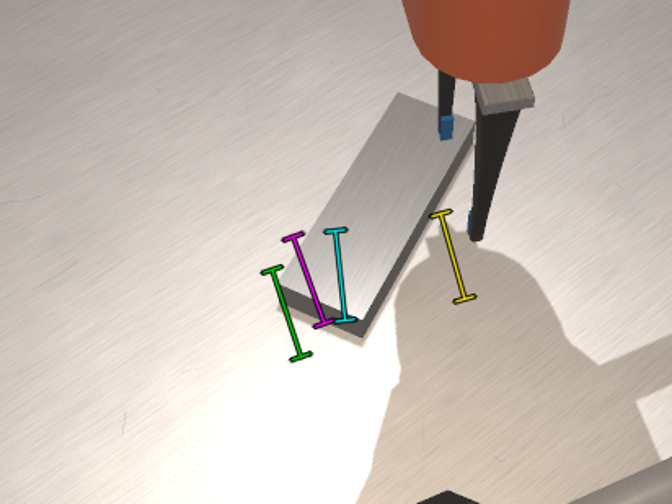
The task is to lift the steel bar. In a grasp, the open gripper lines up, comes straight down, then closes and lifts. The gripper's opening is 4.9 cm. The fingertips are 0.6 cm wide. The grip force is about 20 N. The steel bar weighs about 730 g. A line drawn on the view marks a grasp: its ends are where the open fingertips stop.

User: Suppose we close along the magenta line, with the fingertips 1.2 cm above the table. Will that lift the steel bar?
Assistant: No.
